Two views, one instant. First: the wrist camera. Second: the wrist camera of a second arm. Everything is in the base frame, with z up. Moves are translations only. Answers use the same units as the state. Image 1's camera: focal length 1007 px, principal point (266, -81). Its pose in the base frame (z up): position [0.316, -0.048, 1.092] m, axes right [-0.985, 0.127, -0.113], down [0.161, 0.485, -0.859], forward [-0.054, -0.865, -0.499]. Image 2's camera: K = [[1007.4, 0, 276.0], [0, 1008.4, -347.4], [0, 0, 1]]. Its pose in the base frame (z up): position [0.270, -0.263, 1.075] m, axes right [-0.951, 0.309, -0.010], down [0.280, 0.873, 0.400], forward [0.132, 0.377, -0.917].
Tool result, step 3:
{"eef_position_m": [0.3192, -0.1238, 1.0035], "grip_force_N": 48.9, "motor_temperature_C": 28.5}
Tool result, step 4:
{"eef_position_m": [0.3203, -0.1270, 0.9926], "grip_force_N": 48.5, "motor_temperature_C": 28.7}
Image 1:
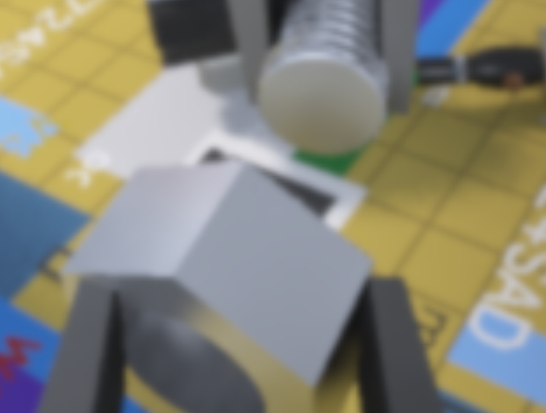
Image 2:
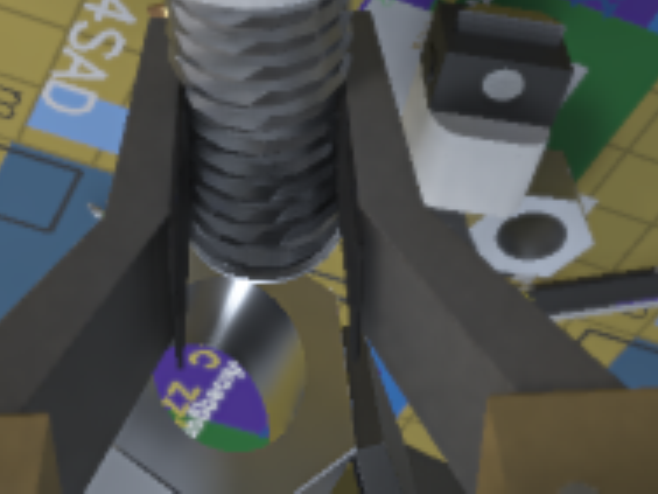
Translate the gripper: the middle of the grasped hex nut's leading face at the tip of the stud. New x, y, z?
[0.3073, -0.1521, 0.9930]

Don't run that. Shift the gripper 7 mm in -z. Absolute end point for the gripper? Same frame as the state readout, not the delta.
[0.3203, -0.1270, 0.9856]
